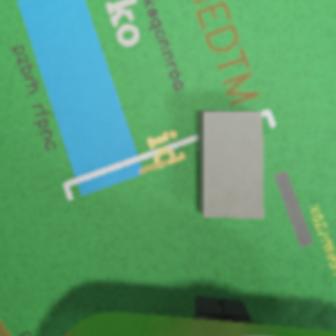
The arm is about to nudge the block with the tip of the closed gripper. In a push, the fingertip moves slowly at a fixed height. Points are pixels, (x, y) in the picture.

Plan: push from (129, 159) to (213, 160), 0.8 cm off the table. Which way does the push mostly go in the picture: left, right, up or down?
right

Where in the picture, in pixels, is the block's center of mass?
(229, 161)

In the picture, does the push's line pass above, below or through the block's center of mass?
Through it

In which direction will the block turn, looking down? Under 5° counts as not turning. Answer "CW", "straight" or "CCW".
straight
